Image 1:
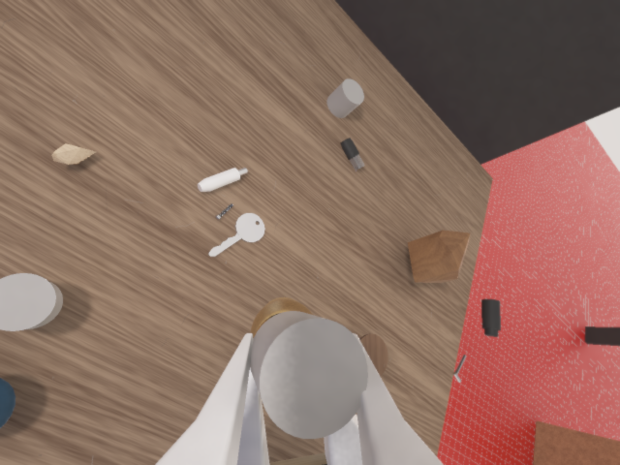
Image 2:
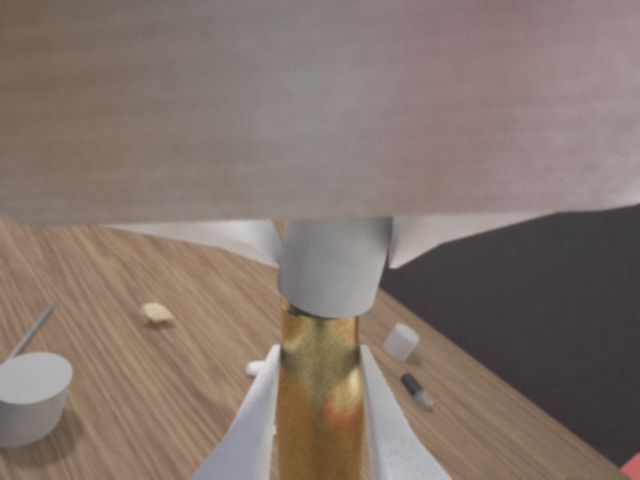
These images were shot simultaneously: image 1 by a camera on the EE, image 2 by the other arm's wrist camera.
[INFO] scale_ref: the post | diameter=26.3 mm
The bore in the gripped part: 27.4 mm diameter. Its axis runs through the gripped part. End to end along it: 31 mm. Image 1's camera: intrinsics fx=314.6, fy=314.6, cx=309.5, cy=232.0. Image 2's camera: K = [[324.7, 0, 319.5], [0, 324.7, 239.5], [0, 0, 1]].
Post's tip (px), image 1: [286, 347]
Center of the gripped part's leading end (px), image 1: [291, 354]
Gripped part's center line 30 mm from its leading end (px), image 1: [315, 375]
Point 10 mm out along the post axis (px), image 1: [287, 352]
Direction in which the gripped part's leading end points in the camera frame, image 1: [-0.27, 0.17, 0.95]
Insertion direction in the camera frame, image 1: [-0.09, 0.19, 0.98]
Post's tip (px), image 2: [320, 296]
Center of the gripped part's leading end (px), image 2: [325, 288]
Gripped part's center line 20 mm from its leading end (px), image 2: [337, 230]
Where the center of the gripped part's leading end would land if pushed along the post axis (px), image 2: [325, 299]
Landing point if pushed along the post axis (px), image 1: [291, 352]
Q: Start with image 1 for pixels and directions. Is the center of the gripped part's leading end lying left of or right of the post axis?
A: Right
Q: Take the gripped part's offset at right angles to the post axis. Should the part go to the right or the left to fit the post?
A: It should go to the left.
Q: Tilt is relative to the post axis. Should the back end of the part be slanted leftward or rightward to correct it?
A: It should be slanted leftward.
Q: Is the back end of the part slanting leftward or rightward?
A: It slants rightward.
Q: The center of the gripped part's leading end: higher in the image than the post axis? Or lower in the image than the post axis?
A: Lower
